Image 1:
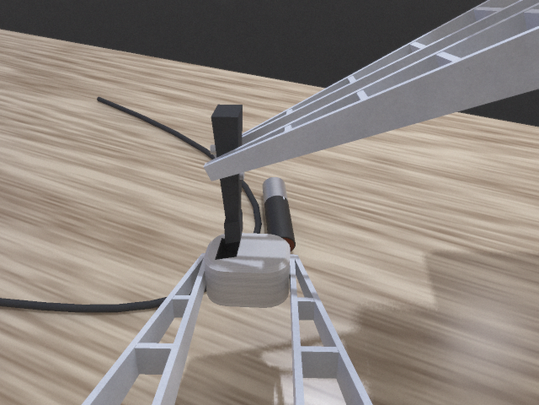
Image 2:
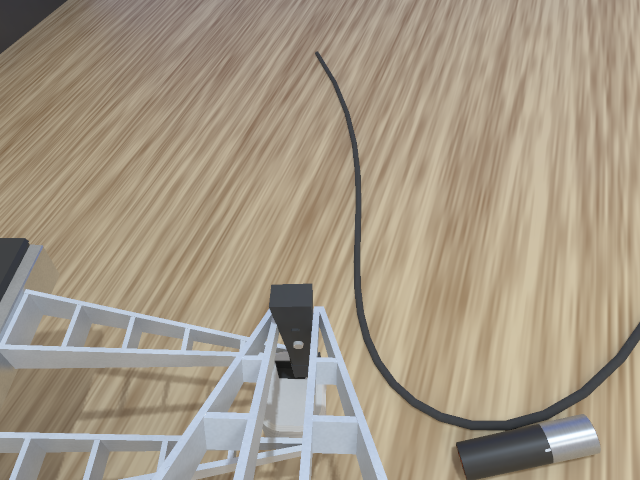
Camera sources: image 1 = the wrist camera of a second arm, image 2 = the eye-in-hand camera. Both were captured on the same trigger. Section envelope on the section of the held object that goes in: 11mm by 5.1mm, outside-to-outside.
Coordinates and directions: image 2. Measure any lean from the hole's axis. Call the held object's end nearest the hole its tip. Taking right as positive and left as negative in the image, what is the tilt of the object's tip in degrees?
3°

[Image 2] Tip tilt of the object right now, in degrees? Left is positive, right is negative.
-3°

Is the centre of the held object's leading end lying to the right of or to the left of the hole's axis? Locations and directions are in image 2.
right

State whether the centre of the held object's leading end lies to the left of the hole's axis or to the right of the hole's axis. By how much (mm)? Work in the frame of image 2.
right, 4.7 mm

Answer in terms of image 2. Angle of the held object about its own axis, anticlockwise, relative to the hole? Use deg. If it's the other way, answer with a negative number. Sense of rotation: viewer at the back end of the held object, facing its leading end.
0

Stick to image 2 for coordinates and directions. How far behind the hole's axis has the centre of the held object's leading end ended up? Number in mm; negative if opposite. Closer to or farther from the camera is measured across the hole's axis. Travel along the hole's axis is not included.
-2.4

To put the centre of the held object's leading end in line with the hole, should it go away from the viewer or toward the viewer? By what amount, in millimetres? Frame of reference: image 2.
away, 2.4 mm
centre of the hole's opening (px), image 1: (228, 248)
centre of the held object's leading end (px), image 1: (234, 235)
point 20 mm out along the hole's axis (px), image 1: (225, 197)
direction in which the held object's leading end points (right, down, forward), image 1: [0.01, 0.86, 0.51]
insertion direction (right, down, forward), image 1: [0.00, 0.89, 0.46]
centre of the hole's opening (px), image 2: (292, 369)
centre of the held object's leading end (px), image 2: (306, 370)
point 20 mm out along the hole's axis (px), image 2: (288, 340)
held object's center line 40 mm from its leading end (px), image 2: (293, 305)
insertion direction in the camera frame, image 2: [0.02, 0.67, 0.74]
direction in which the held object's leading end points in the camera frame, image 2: [0.07, 0.67, 0.74]
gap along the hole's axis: 2.5 mm
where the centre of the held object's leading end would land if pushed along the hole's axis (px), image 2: (306, 374)
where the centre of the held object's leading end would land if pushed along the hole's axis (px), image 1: (235, 241)
